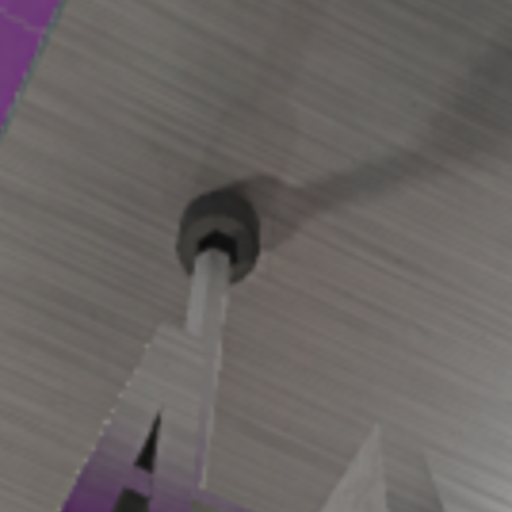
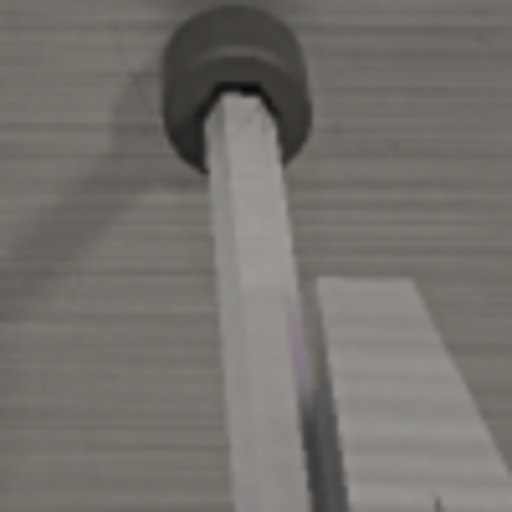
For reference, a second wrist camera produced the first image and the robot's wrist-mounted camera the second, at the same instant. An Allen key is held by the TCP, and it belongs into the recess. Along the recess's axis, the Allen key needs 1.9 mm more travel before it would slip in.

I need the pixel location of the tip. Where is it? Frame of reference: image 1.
[213, 263]

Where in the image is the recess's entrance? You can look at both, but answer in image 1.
[217, 250]

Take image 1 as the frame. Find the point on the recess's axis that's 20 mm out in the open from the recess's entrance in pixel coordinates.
[209, 337]

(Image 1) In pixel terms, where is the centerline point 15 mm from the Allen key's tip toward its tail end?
[203, 334]

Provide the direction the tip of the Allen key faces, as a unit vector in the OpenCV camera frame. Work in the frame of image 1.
[0.03, -0.52, 0.85]

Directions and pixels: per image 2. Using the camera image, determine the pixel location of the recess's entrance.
[237, 117]

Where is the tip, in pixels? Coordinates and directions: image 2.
[239, 122]

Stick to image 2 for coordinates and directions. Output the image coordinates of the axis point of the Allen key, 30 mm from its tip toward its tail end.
[272, 420]

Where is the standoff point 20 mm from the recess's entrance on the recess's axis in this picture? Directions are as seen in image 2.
[256, 311]

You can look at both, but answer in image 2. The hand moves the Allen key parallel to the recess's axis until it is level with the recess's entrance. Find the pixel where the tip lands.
[238, 106]

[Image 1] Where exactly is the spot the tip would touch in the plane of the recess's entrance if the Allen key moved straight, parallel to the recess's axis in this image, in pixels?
[214, 256]

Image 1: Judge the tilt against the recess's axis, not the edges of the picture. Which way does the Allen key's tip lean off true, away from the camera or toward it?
Toward

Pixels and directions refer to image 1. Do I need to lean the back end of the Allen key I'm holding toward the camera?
Yes.

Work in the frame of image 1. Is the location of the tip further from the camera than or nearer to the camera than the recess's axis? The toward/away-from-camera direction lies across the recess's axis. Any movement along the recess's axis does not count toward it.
further

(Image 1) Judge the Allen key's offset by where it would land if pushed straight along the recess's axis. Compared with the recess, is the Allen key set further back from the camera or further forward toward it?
Further back

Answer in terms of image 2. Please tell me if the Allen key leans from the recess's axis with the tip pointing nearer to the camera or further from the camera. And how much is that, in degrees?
further, 2.5°

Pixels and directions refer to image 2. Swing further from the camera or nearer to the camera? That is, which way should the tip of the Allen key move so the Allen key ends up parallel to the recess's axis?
nearer
